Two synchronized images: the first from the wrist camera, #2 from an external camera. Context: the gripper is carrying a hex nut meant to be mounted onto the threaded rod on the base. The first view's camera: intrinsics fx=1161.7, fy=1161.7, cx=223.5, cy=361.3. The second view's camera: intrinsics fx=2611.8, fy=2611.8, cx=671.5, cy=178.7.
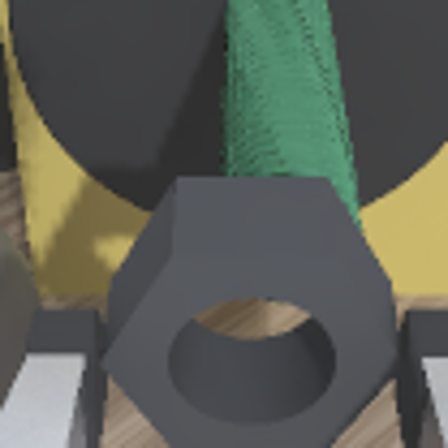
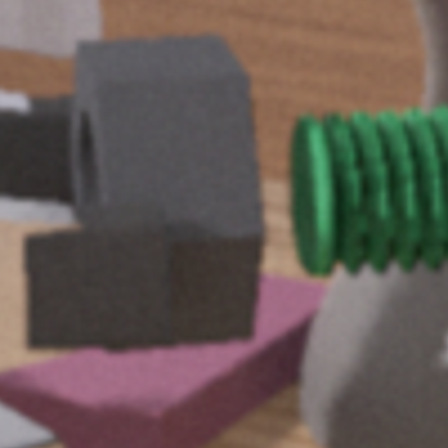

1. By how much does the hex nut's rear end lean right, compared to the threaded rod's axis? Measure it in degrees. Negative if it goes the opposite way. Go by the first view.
0

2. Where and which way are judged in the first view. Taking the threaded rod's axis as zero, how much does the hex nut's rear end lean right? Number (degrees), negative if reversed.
0

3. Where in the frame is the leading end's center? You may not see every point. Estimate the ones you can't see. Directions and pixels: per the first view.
(250,279)

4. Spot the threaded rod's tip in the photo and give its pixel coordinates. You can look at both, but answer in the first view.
(292,250)

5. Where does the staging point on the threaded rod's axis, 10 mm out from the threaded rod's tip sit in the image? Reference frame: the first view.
(295,294)

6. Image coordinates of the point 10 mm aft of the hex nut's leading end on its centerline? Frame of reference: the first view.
(251,327)

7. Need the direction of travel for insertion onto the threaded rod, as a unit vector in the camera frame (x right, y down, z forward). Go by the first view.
[0.01, -0.64, 0.77]

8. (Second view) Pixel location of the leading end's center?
(238,185)

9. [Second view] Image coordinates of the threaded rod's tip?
(303,196)

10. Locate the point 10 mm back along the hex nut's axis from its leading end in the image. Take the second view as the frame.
(151,191)

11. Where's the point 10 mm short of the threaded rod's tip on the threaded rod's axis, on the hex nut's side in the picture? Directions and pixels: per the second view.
(216,200)

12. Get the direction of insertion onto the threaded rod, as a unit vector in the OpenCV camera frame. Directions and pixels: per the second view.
[0.94, -0.05, 0.33]

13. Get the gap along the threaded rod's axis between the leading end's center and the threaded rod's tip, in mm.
6.5

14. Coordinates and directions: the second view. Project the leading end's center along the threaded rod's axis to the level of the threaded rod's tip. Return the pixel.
(293,183)

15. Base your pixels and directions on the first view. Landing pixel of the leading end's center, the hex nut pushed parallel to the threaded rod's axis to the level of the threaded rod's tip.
(250,251)
